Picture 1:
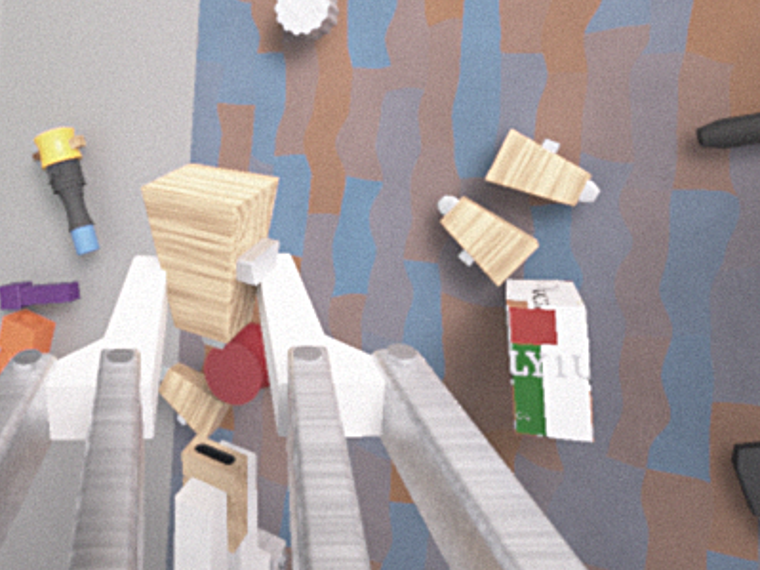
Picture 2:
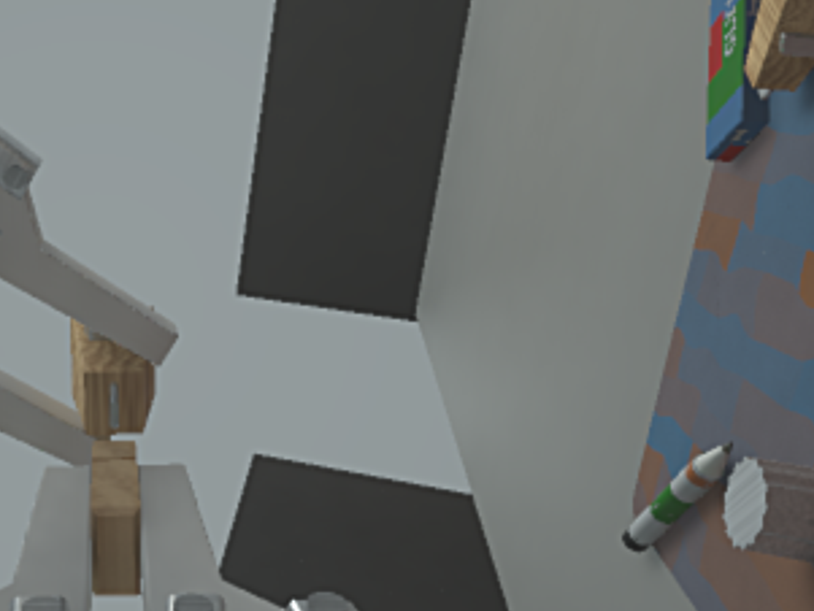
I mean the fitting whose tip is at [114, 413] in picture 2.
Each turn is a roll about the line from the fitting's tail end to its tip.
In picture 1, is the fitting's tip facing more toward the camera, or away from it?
Away

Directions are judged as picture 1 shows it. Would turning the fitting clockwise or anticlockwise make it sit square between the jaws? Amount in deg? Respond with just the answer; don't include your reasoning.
Anticlockwise, 31°

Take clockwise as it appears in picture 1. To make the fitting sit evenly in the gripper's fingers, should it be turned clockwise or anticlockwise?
Anticlockwise

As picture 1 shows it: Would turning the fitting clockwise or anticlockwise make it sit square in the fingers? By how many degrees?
Anticlockwise, 31°
